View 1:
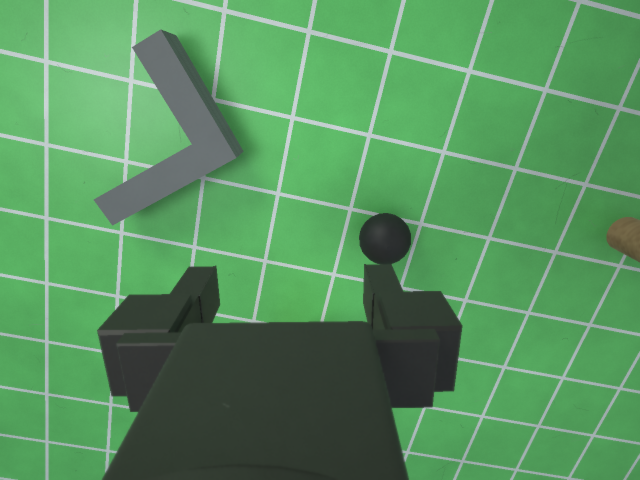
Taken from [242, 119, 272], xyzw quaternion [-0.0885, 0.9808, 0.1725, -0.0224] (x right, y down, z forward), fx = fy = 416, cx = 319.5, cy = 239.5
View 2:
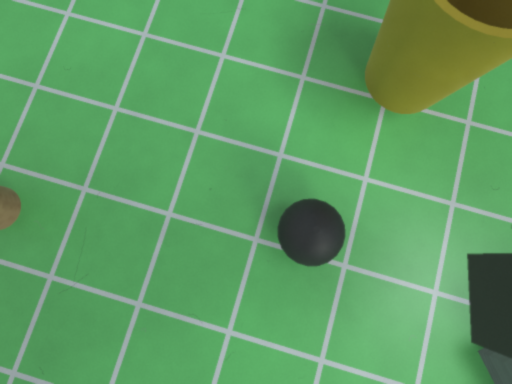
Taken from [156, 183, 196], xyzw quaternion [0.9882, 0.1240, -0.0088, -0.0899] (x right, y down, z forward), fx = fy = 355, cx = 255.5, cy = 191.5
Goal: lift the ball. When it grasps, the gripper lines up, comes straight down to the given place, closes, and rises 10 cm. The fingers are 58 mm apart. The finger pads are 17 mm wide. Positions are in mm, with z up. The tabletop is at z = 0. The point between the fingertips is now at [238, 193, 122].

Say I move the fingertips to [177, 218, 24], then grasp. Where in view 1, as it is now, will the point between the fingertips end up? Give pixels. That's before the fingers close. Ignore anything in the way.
[386, 266]

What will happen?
It slips out of the fingers as they lift.
